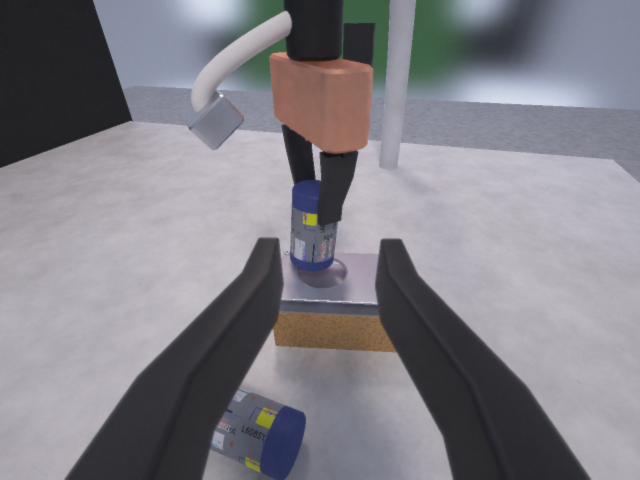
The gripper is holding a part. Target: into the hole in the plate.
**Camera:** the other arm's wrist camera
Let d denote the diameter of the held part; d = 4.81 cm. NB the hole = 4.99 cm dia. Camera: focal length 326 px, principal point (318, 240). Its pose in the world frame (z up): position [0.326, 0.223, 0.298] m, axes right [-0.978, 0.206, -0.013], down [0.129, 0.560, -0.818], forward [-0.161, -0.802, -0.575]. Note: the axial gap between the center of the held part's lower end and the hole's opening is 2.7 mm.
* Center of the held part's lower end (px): (311, 259)
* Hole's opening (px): (322, 271)
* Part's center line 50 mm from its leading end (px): (314, 219)
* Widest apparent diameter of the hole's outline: 47 px
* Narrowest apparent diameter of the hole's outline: 30 px
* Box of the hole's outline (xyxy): [299, 257, 345, 287]
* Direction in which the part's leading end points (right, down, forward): [-0.07, 0.86, 0.51]
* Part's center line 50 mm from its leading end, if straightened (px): (310, 220)
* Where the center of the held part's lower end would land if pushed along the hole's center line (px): (311, 261)
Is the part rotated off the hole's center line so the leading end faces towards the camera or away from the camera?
Towards
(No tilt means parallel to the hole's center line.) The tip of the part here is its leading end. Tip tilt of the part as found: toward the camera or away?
As found, the tip is tilted 4° toward the camera.
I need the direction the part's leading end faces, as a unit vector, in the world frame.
[0.10, 0.06, -0.99]
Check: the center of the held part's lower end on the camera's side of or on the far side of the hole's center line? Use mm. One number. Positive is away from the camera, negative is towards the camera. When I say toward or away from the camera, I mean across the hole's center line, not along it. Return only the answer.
+18
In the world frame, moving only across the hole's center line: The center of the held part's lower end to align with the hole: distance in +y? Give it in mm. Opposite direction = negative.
+20
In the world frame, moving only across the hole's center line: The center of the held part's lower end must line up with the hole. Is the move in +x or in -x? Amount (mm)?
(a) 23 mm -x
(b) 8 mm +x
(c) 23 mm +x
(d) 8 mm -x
d
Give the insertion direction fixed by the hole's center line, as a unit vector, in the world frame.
[0.00, 0.00, -1.00]
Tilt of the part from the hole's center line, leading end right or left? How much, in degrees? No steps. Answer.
Left, 5°
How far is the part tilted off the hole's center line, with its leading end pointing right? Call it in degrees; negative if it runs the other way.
-5
